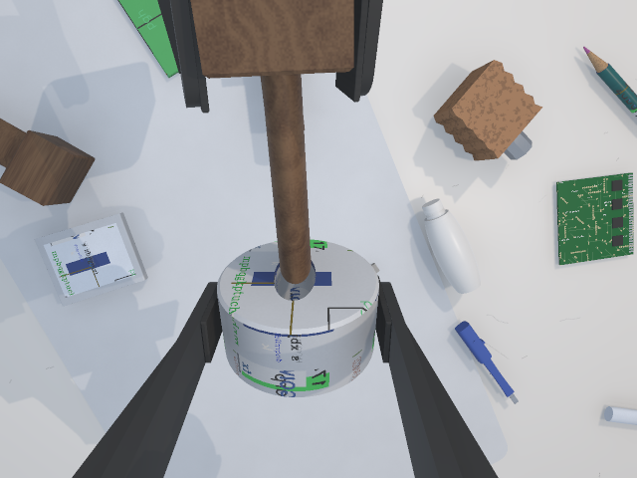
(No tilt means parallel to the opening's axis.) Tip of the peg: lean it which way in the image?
Left

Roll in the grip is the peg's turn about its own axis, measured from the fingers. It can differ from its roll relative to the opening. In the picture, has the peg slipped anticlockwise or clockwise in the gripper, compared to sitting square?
clockwise

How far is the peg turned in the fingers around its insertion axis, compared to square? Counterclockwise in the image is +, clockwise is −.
-15°

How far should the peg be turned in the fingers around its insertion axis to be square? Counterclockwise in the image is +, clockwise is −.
15°

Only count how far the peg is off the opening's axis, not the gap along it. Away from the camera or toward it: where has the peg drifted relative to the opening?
Away from it

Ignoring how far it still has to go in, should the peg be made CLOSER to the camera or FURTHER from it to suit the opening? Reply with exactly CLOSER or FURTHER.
CLOSER

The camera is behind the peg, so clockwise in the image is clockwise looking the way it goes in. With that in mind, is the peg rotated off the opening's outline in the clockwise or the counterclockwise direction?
It's rotated off in the counterclockwise direction.

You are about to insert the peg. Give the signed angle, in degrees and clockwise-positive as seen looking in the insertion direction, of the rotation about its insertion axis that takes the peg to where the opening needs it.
+3°
